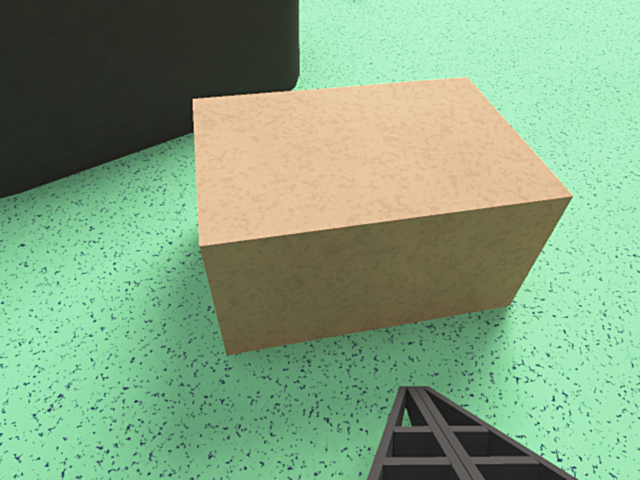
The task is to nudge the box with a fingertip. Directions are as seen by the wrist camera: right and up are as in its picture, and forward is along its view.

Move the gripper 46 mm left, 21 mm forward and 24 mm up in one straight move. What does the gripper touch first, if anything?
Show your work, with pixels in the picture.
Path of the gripper's tip: [413, 395] to [243, 289]
Height above the table: 12 mm to 12 mm
After 35 mm, a finger hits the box at [286, 316].
Answer: The box
